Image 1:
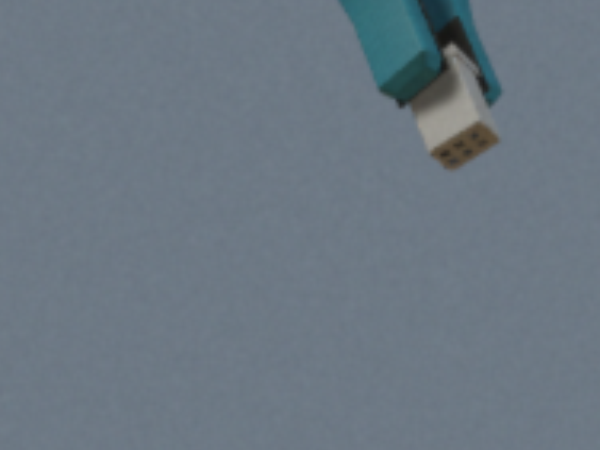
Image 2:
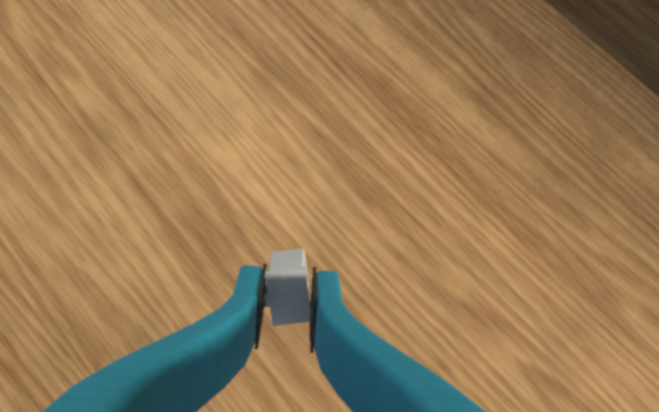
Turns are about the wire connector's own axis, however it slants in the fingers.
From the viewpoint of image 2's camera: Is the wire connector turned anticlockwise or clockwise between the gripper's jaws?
Anticlockwise
